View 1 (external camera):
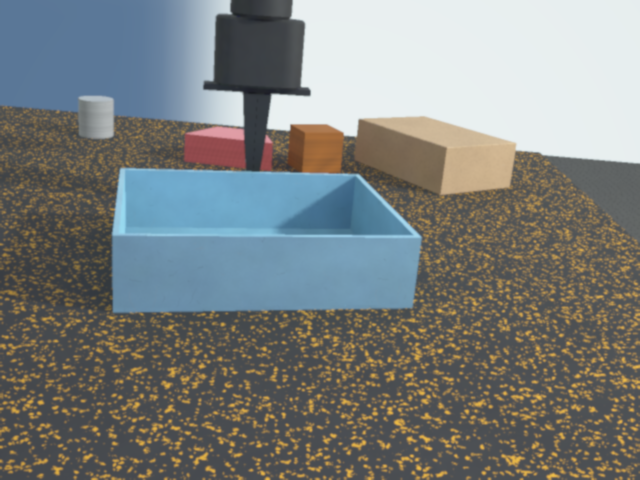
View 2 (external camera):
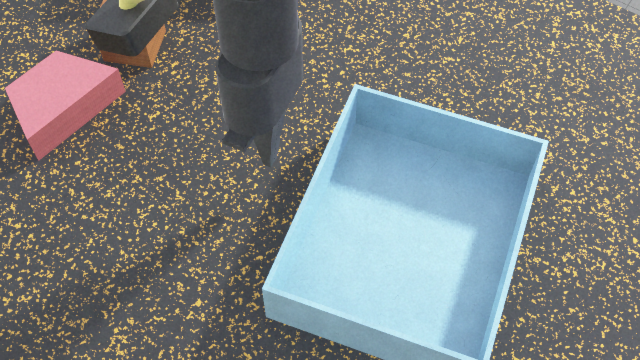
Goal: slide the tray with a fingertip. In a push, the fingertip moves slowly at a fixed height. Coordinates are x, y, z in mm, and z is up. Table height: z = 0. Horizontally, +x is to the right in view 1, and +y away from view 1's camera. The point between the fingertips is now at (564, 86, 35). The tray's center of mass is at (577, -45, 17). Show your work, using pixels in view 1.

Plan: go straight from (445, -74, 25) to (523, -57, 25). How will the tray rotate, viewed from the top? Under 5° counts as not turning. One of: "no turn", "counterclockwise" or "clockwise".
Center of mass: (254, 244)
Path: (74, 234) to (183, 235)
Looking along the push, its line passes 1 mm right of the center of mass.
That leaves almost no lever to turn it.
Answer: no turn
